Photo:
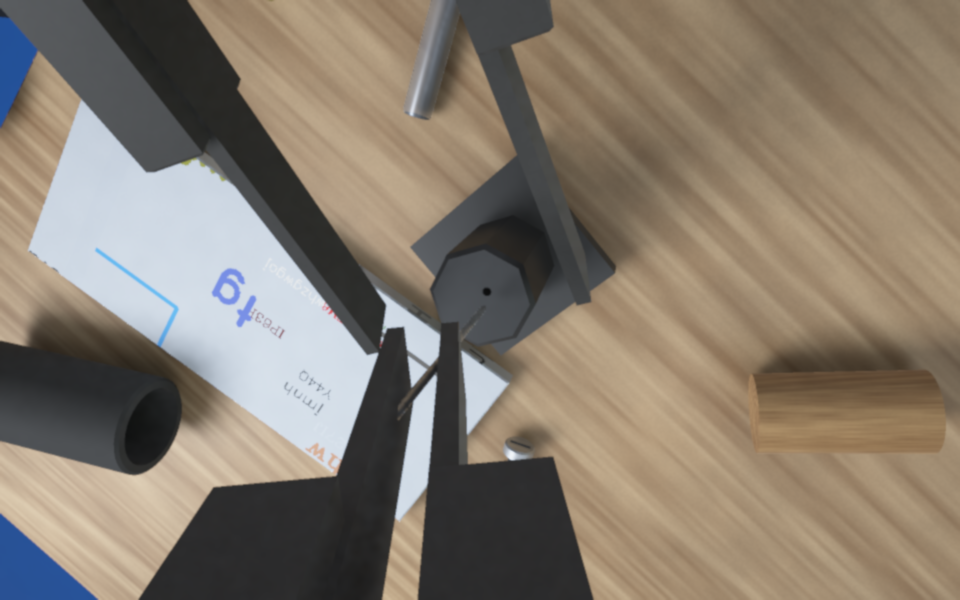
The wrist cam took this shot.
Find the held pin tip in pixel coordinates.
(485, 306)

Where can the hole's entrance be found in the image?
(486, 291)

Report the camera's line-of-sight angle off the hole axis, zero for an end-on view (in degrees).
21

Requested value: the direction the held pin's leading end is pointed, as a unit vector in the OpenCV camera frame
[0.27, -0.31, 0.91]

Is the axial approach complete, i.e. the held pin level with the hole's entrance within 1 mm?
no

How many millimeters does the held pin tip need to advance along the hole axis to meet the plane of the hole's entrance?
3.2 mm

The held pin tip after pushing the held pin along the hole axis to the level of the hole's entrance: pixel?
(487, 302)

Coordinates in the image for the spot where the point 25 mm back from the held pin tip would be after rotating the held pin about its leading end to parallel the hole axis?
(462, 339)

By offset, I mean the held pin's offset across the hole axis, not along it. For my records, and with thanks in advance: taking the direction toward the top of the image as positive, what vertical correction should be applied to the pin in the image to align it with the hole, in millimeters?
+3.0 mm

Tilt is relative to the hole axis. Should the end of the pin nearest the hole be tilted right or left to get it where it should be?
left

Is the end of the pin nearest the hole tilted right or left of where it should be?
right

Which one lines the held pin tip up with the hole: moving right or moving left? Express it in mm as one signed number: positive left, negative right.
+0.3

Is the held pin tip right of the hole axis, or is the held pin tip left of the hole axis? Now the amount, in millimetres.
0.3 mm right
